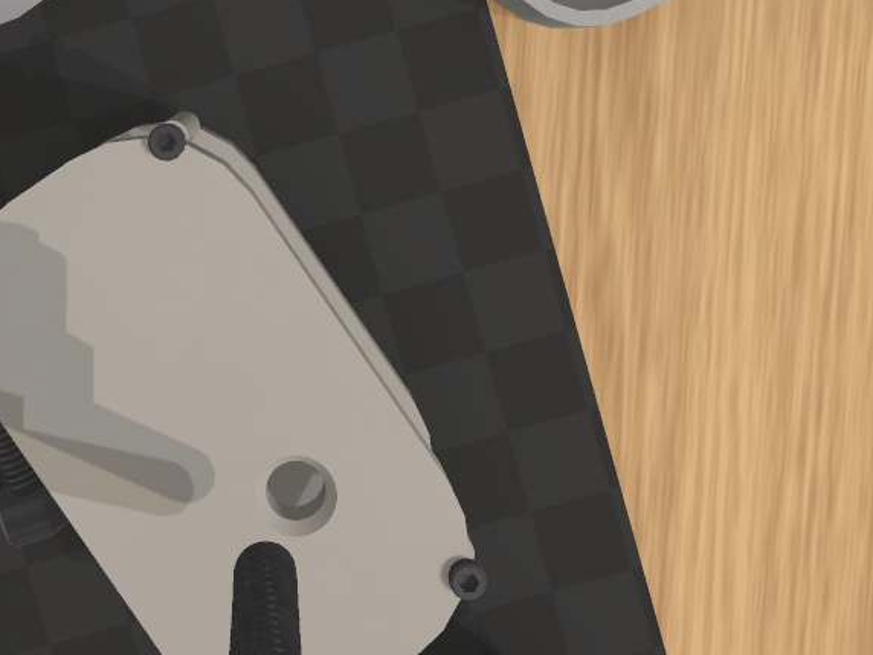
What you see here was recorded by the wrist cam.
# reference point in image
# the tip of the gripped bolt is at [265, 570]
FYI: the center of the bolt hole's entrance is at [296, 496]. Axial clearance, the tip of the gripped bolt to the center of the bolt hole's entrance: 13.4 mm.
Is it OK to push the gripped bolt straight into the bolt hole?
Not yet. Shift the gripped bolt 4.4 mm right and 1.9 mm toward the camera. Then slide it straight in.

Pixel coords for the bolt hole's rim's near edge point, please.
[295, 466]

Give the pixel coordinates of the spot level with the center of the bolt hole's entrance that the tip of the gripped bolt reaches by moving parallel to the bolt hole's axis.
[265, 510]

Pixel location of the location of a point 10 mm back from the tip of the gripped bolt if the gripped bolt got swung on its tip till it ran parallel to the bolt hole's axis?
[265, 626]

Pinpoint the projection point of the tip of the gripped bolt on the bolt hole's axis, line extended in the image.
[300, 554]

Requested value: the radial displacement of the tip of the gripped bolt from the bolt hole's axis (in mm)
4.8 mm

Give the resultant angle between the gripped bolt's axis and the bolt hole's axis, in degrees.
0 degrees
